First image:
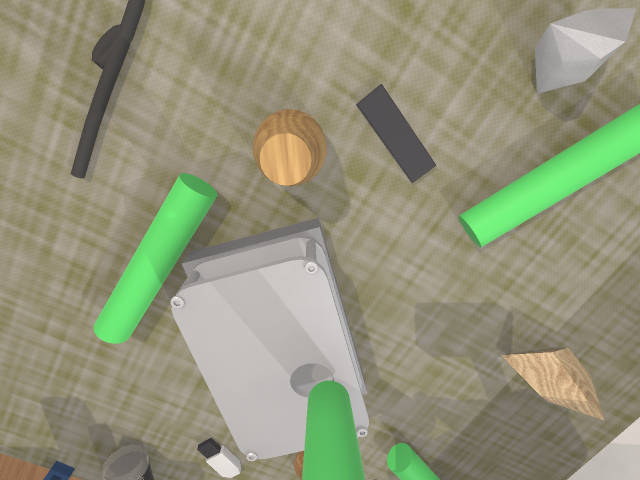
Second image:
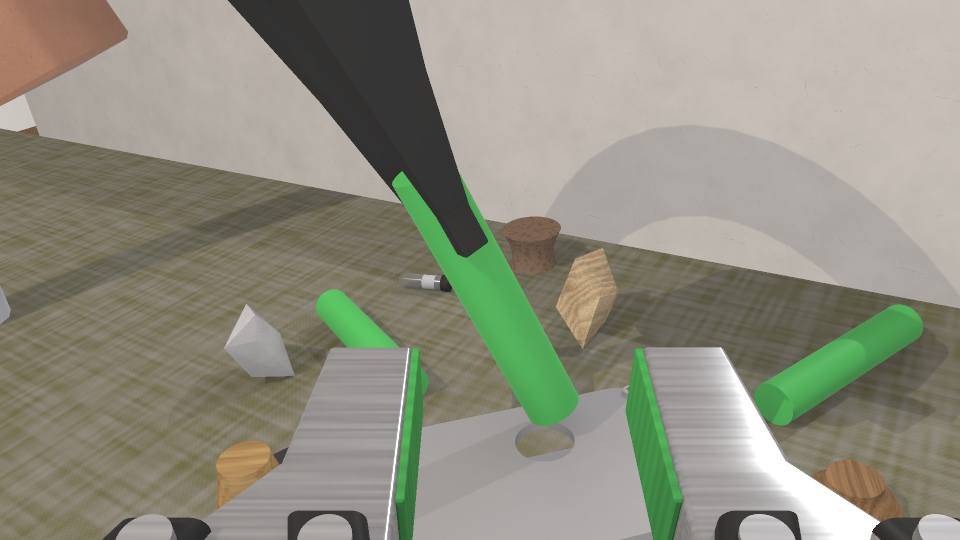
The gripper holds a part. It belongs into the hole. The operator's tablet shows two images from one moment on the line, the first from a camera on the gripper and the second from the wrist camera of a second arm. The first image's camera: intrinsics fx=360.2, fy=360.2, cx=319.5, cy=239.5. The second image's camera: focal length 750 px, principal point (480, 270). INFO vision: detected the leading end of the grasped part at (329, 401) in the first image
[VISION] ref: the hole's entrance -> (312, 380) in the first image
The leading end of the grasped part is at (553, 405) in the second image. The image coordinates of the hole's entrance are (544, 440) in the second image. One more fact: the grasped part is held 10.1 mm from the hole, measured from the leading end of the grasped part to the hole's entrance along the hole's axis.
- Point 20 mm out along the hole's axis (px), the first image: (312, 412)
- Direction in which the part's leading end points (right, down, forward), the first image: [0.00, 0.00, 1.00]
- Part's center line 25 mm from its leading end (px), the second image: (526, 357)
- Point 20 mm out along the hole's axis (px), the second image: (542, 398)
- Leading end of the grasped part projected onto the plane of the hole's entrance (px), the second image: (554, 426)
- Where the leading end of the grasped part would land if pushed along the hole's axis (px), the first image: (328, 386)

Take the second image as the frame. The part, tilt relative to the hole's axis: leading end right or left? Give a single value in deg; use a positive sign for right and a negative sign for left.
21.3

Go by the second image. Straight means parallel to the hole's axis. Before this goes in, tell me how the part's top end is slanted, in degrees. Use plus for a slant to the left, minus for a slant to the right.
+21.3°

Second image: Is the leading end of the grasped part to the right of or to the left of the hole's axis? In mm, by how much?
Right, 4 mm

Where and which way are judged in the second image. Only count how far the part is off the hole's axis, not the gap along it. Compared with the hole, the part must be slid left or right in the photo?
Left

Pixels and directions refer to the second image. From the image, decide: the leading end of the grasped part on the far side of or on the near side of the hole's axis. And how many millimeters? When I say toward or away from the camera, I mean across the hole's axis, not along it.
Far side, 8 mm

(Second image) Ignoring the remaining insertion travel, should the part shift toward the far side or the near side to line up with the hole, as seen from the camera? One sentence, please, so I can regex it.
It should shift toward the near side.

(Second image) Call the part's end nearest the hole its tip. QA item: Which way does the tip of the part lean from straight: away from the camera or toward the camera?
The tip leans 1.6° away from the camera.

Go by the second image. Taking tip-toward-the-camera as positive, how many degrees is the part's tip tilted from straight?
-1.6 degrees

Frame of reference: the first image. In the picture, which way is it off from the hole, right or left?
right

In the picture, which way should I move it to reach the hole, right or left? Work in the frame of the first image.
left

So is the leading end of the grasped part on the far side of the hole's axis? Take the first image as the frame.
Yes

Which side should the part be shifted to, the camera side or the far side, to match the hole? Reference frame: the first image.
The camera side, 4 mm.
